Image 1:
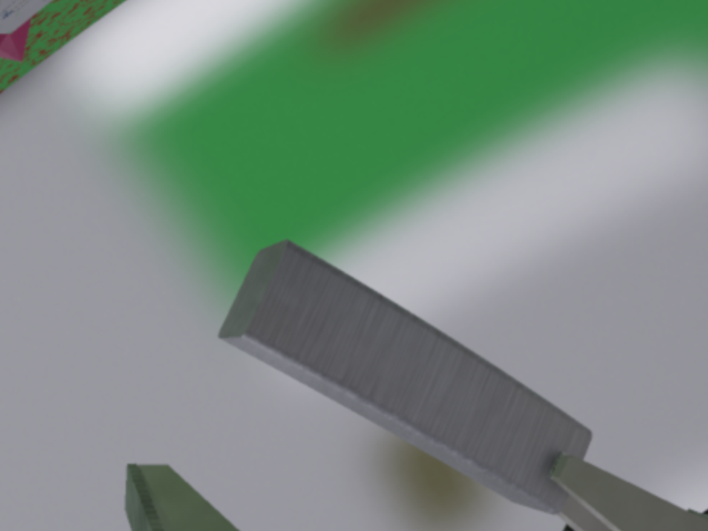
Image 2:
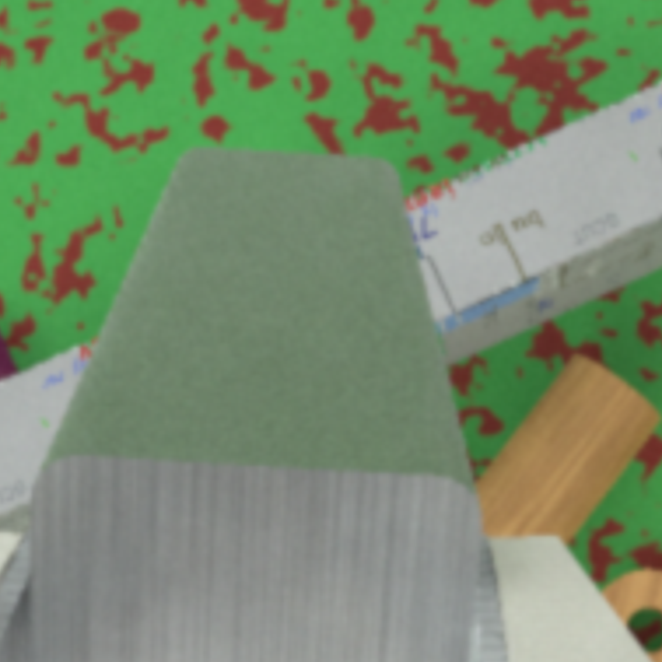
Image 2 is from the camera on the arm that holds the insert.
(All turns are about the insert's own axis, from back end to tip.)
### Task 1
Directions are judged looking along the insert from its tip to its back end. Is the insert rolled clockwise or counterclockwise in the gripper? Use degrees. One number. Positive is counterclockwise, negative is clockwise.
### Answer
+4
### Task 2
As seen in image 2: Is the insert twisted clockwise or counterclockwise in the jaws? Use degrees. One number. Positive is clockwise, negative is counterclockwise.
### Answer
+4
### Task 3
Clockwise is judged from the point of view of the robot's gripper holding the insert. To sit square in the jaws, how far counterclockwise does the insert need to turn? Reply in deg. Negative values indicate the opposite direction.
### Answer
+4
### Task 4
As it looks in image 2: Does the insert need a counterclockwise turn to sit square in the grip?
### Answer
yes
